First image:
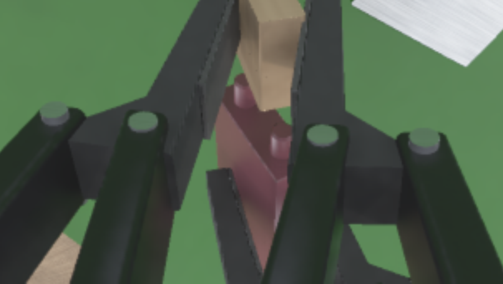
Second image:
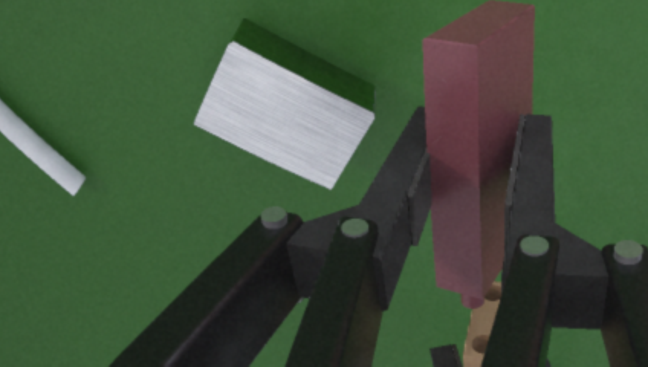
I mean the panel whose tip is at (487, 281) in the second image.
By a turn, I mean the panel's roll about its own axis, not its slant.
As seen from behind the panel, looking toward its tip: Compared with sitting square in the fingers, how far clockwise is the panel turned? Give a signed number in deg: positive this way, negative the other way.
15
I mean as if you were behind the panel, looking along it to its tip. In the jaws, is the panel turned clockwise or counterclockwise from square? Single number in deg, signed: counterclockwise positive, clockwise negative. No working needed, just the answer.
-15
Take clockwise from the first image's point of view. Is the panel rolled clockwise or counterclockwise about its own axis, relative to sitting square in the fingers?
Counterclockwise
